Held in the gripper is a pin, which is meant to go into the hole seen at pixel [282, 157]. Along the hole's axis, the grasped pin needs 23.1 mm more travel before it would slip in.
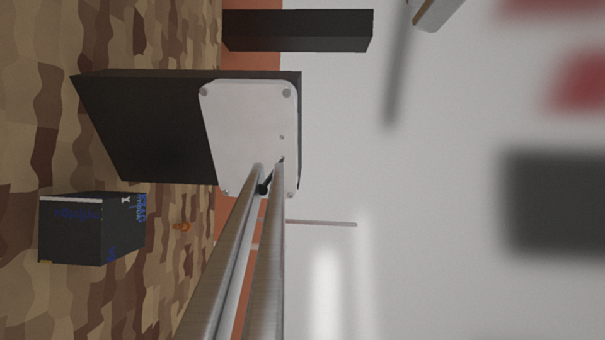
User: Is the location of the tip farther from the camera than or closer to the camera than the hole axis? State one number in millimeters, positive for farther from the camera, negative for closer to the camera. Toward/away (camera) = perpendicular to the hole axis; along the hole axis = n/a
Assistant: -13.3

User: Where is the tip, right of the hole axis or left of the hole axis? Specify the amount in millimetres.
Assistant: 0.9 mm right

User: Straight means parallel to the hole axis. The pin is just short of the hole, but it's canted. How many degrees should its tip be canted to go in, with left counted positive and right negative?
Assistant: +9°
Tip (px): [283, 157]
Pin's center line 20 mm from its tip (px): [274, 171]
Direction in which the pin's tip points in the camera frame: [0.20, -0.45, 0.87]
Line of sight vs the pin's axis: 29°
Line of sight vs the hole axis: 30°
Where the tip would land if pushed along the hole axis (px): [287, 143]
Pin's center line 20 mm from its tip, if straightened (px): [278, 173]
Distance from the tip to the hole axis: 13.3 mm
